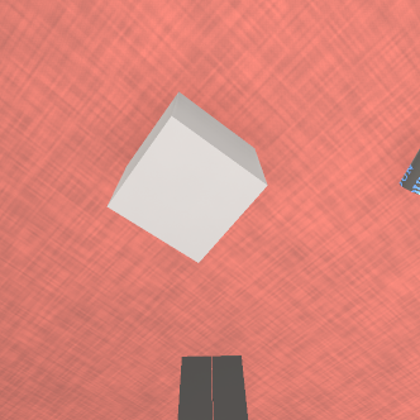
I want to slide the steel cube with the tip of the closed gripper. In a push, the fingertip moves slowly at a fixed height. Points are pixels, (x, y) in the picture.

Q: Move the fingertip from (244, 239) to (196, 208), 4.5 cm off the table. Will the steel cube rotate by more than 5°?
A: Yes.
